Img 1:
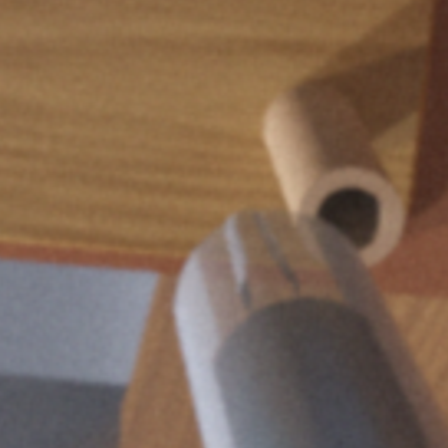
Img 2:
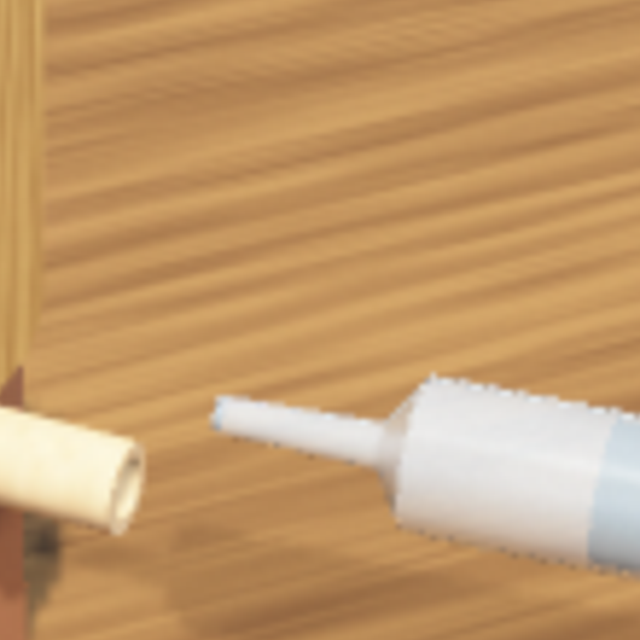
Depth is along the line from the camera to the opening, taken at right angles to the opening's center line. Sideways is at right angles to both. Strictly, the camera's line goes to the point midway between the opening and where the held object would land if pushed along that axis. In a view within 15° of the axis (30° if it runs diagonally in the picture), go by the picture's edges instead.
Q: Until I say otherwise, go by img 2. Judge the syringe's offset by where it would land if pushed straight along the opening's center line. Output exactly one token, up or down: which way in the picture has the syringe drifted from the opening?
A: up
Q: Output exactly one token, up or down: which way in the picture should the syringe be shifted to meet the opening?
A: down
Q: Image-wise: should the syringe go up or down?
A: Down
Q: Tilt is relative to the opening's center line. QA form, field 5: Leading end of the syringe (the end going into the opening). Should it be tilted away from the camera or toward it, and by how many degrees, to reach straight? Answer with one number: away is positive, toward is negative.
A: 3°
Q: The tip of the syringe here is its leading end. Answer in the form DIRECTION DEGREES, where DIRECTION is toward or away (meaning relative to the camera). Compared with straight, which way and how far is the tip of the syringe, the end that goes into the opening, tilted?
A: toward 3
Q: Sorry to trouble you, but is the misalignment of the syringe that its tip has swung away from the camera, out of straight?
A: No
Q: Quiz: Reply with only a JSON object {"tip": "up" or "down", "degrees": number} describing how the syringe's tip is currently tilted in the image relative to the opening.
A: {"tip": "down", "degrees": 2}
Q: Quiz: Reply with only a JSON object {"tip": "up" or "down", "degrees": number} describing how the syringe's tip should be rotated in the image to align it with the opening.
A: {"tip": "up", "degrees": 2}
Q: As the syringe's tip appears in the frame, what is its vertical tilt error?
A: Tip tilted down
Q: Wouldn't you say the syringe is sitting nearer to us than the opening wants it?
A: Yes
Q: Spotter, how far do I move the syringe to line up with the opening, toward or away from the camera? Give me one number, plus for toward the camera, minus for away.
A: -4.2 mm
